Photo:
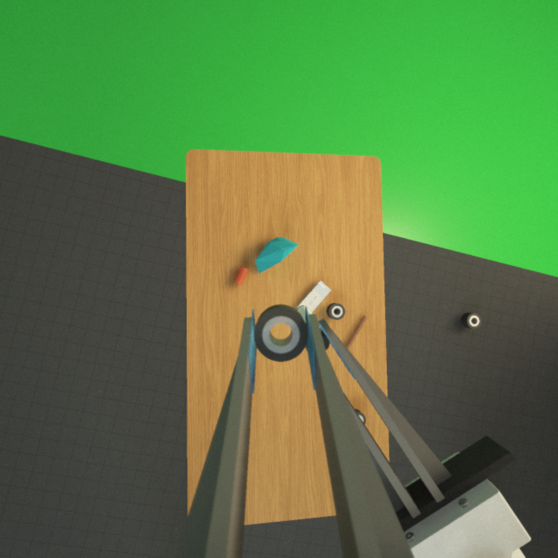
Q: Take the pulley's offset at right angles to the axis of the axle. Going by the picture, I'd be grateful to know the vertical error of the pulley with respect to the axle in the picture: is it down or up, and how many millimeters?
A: Up, 9.5 mm
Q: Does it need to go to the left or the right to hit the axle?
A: right
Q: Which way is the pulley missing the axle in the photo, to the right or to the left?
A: It's missing it to the left.
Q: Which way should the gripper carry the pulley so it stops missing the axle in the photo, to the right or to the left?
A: It should carry it to the right.
